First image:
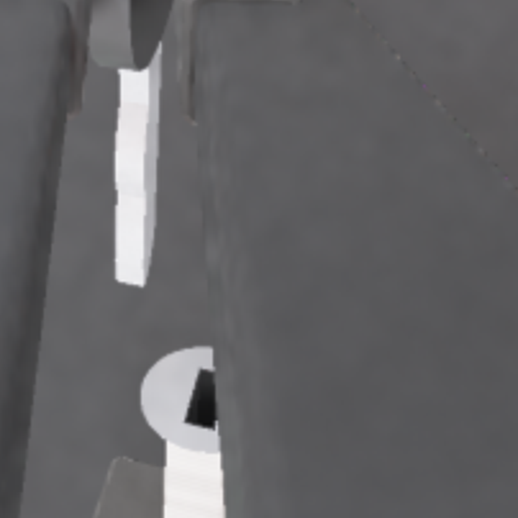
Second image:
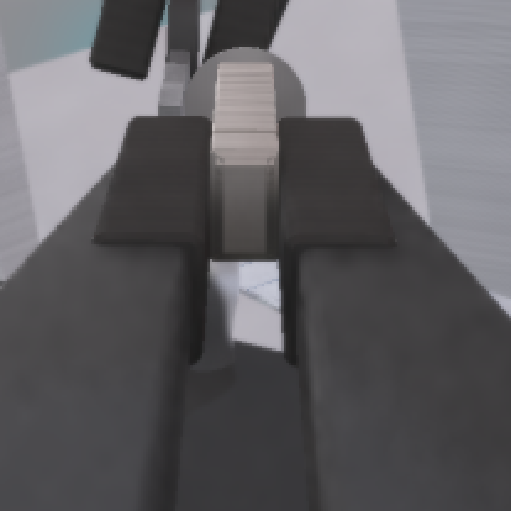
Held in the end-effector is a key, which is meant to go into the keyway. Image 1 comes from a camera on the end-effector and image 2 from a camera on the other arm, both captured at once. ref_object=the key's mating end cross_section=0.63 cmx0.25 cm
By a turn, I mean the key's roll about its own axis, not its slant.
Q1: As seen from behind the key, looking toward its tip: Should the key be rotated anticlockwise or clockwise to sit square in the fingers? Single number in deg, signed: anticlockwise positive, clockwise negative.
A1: 12
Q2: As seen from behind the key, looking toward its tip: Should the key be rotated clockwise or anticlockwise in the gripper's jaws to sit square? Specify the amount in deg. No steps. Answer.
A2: anticlockwise, 12°
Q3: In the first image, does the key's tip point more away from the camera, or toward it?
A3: away
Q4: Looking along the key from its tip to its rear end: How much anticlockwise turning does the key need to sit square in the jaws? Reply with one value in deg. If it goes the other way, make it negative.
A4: -12
